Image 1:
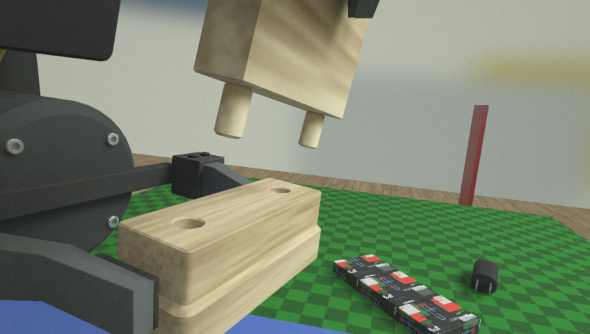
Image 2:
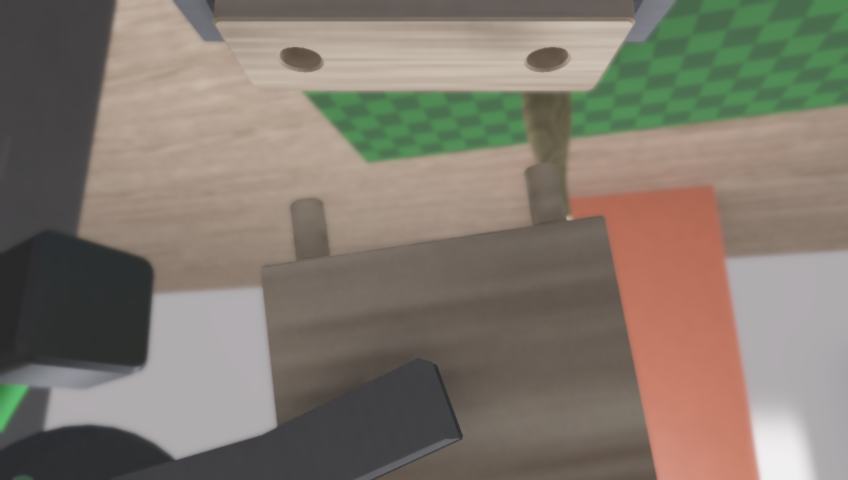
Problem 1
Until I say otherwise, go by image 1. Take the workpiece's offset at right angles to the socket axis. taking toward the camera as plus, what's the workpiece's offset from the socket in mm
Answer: +4.6 mm
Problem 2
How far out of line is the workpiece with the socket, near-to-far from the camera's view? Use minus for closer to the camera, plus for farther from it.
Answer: -4.6 mm
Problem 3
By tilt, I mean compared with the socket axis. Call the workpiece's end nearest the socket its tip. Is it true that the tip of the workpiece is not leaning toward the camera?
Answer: No
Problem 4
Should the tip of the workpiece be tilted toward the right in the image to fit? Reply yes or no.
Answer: yes
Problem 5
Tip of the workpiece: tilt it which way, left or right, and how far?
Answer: 8° to the right
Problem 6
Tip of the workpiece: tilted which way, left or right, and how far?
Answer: 8° to the left
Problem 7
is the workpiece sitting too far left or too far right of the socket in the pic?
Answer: too far right
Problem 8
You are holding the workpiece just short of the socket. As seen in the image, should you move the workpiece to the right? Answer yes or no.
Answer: No
